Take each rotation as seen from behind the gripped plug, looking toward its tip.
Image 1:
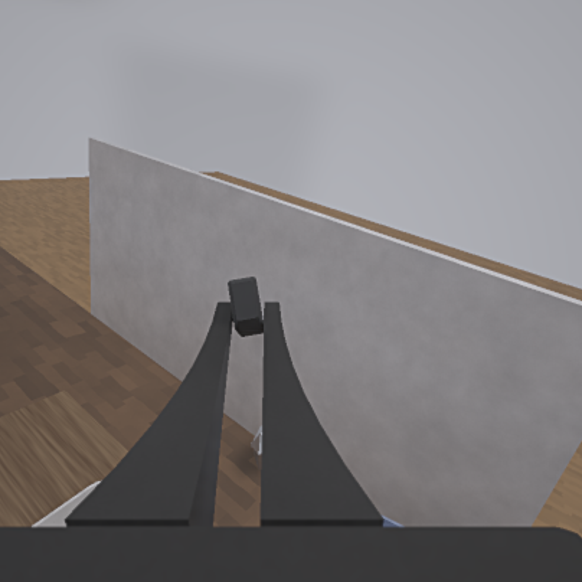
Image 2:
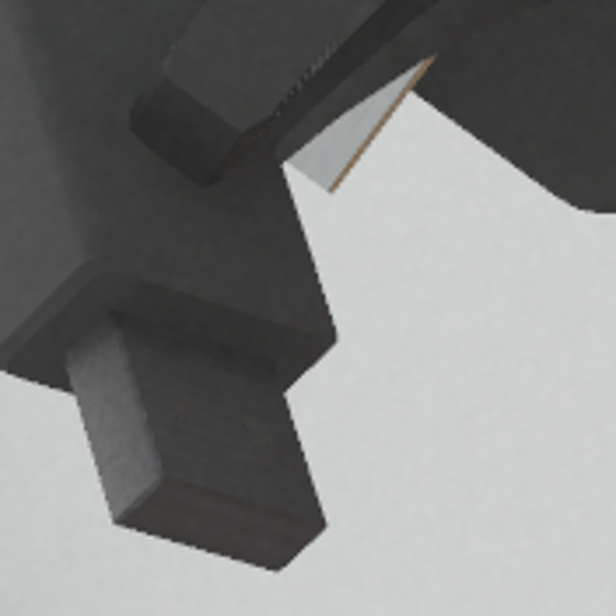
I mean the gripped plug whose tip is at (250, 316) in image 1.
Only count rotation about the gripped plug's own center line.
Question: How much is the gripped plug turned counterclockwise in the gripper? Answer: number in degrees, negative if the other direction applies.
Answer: 10
